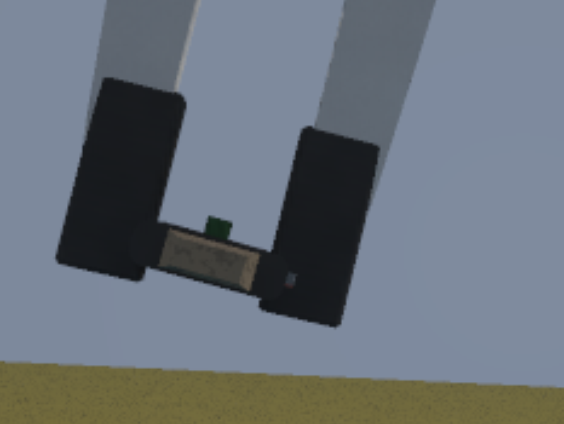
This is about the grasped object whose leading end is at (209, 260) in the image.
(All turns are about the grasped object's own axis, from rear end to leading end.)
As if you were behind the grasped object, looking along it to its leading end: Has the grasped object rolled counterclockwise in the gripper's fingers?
Yes
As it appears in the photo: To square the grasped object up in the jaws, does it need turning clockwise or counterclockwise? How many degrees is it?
Counterclockwise, 2 deg
